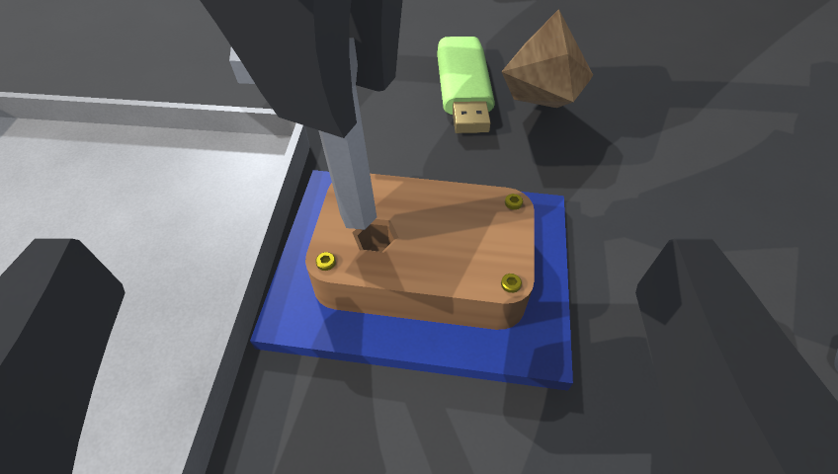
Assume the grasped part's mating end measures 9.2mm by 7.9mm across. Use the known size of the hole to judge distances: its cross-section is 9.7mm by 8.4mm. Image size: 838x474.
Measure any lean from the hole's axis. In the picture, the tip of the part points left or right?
right
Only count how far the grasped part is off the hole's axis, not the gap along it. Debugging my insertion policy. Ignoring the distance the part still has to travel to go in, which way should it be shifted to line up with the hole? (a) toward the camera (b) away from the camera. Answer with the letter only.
a
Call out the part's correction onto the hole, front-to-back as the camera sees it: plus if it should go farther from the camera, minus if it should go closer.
-1 mm
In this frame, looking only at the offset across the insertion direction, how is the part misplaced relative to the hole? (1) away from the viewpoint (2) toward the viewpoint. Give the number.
1
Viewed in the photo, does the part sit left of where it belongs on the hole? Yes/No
Yes
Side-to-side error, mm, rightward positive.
-4 mm
